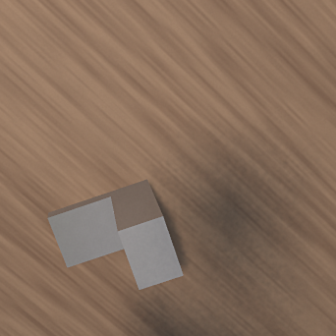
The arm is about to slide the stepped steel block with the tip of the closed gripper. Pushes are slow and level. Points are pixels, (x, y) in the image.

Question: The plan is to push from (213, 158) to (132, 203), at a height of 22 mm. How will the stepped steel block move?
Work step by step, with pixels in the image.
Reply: In the image, it goes mostly left.
The center of mass is at (132, 230).
The push's line passes above the center of mass.
Pushing left, above the center of mass, turns it counterclockwise.
Answer: It slides, and turns counterclockwise by about 40° (seen from above).
